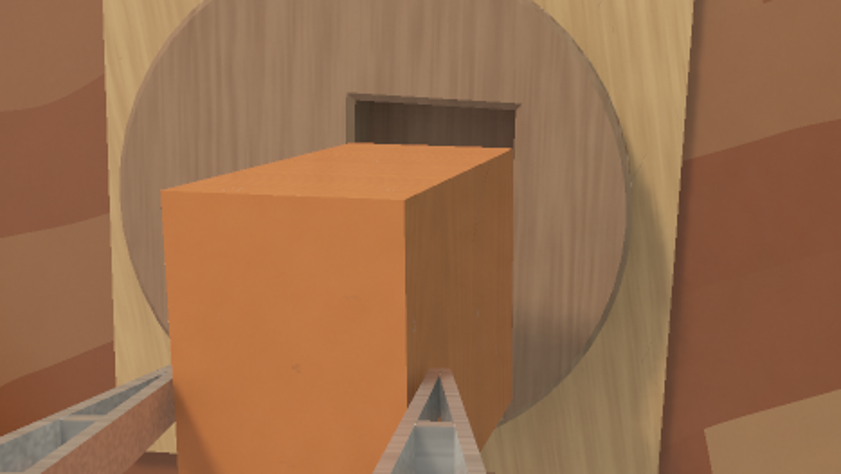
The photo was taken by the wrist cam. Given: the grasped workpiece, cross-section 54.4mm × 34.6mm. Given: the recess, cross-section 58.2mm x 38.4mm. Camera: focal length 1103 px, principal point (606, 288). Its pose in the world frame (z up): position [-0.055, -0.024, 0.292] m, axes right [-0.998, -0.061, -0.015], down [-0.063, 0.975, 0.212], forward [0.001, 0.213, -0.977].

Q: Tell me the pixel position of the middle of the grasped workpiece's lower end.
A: (432, 273)
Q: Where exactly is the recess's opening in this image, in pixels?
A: (430, 226)
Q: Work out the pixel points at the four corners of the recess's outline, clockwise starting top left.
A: (353, 100), (515, 110), (504, 347), (350, 337)
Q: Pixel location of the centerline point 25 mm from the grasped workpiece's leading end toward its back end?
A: (399, 299)
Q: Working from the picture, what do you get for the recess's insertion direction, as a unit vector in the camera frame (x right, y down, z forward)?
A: [0.01, -0.21, 0.98]
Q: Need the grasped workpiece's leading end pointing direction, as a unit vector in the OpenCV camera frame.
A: [0.10, -0.21, 0.97]
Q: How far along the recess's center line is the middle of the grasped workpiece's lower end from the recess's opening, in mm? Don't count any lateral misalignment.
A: Unclear from nearly end-on: about 20 to 49 mm. A look from the side would help.
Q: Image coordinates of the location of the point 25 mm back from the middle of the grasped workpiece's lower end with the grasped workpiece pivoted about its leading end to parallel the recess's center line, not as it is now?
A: (410, 299)
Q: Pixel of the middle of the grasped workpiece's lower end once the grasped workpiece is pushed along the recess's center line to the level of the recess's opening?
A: (456, 245)
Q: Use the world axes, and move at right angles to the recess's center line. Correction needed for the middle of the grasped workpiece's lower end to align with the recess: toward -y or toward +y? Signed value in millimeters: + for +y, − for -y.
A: -4.2
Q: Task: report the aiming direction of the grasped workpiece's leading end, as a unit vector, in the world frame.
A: [-0.09, 0.00, -1.00]
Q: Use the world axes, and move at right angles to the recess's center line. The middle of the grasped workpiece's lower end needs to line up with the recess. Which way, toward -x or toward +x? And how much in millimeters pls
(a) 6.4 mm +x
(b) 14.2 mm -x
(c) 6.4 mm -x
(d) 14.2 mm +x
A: a
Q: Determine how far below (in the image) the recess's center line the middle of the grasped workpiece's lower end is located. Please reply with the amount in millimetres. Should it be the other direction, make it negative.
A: +4.6
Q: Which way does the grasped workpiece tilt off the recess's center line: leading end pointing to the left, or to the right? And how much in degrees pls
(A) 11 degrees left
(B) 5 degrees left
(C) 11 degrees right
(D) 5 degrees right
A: D
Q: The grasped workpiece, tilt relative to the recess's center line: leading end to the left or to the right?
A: Right
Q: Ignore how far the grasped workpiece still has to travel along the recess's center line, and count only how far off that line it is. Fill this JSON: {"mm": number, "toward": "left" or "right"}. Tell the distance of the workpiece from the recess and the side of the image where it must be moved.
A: {"mm": 6.1, "toward": "left"}
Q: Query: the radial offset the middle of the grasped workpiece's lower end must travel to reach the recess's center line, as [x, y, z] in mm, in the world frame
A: [6.4, -4.2, 0.0]
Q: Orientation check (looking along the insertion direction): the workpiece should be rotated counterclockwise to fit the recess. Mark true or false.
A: False
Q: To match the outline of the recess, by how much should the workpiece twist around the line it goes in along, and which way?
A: Clockwise, 2°.
